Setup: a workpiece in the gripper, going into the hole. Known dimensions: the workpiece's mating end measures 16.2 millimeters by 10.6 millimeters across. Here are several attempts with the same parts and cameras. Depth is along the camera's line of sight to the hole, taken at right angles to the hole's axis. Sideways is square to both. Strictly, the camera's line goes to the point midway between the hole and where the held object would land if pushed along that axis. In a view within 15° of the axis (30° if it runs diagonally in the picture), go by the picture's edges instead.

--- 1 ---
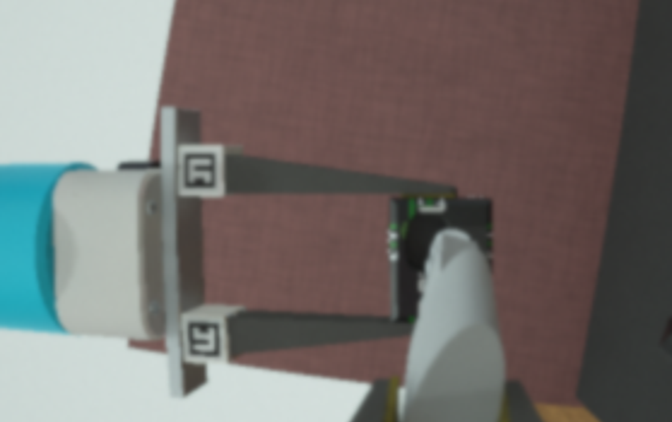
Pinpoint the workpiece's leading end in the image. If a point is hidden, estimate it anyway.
(449,258)
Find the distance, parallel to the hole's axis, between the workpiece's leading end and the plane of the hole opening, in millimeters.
Hard to tell from nearly end-on: roughly 36 to 63 mm. A side view would settle it.

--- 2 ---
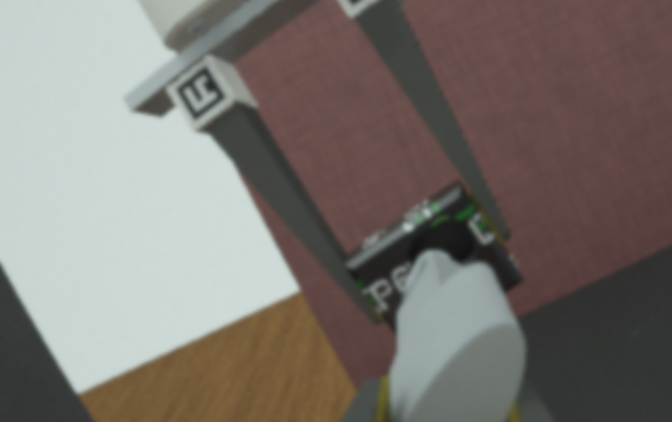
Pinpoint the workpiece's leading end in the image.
(429,278)
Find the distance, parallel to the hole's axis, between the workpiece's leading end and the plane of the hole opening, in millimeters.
Hard to tell from nearly end-on: roughly 3 to 27 mm. A side view would settle it.

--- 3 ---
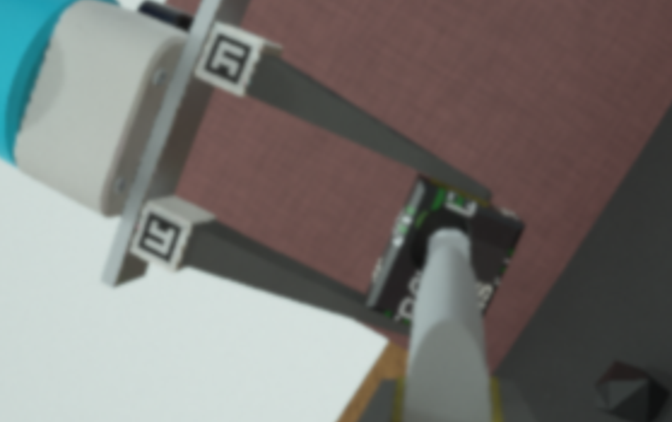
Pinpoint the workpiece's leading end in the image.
(448,258)
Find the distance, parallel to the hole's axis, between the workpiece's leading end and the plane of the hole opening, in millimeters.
Hard to tell from nearly end-on: roughly 4 to 28 mm. A side view would settle it.

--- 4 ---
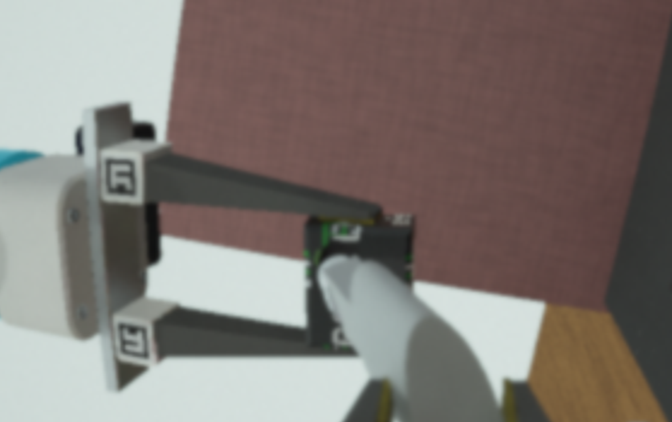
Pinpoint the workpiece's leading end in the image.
(341,285)
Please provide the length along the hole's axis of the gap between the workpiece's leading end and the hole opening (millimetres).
27.3

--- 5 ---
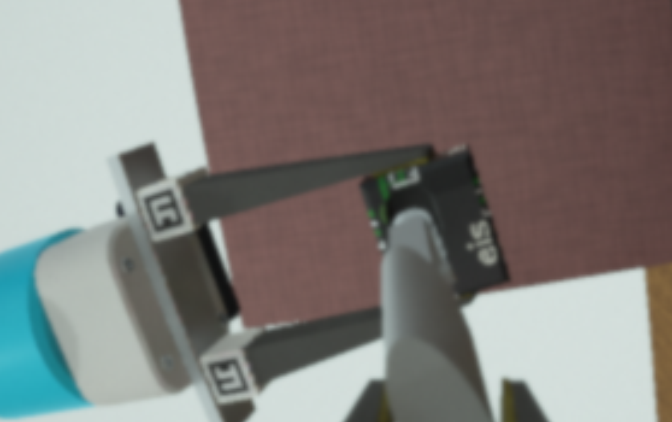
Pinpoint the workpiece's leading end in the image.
(418,237)
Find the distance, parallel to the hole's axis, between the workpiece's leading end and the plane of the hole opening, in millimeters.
Hard to tell from nearly end-on: roughly 6 to 30 mm. A side view would settle it.

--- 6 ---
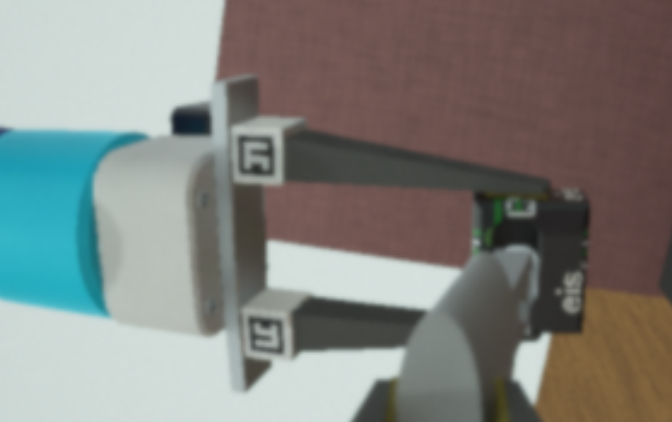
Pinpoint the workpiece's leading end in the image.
(518,274)
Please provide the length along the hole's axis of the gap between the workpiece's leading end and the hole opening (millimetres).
12.6

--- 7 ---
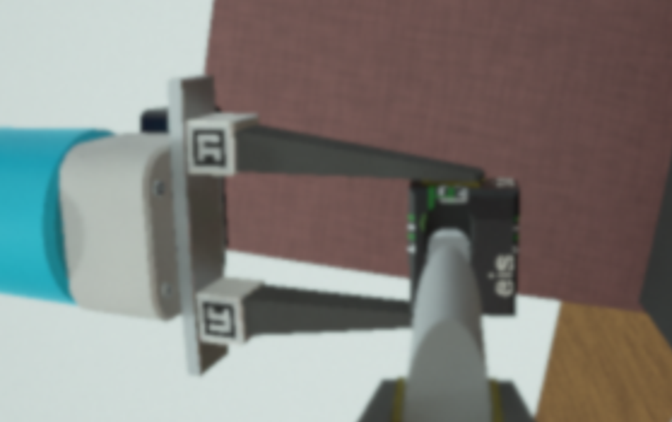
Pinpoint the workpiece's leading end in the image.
(448,258)
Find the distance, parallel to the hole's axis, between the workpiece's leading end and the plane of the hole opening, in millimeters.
Hard to tell from nearly end-on: roughly 16 to 42 mm. A side view would settle it.

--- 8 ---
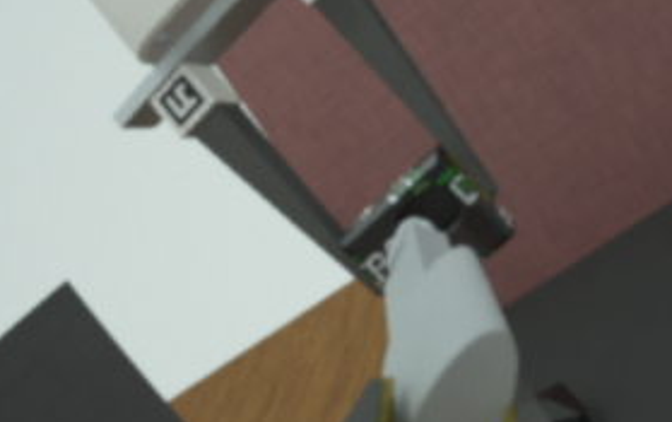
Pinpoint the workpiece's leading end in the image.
(411,246)
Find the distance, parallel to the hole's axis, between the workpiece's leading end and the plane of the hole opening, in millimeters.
Hard to tell at this size: roughly 10 to 34 mm. A closer look would help.
